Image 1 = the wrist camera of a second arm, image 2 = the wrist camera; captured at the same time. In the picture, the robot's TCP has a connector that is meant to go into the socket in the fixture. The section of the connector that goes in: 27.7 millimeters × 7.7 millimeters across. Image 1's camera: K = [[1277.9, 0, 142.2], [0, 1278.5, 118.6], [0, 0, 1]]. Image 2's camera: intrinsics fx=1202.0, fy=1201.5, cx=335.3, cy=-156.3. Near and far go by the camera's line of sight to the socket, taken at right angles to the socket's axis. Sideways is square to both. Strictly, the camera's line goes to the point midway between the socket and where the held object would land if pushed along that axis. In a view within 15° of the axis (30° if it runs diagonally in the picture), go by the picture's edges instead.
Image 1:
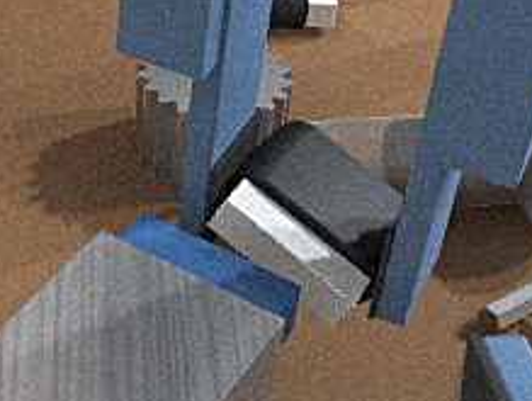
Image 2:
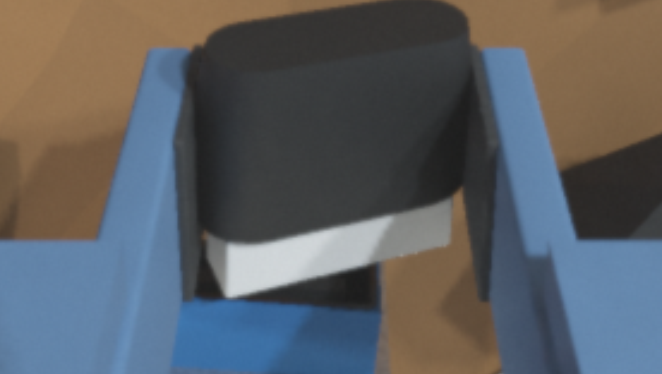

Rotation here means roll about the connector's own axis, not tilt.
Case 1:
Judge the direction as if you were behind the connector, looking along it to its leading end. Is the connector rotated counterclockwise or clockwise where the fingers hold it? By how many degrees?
counterclockwise, 22 degrees
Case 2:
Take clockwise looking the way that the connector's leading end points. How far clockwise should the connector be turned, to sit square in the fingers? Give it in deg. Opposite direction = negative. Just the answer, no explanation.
22
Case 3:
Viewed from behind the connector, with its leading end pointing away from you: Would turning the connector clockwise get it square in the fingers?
yes
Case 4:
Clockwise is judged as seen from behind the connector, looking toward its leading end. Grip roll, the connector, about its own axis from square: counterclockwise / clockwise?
counterclockwise
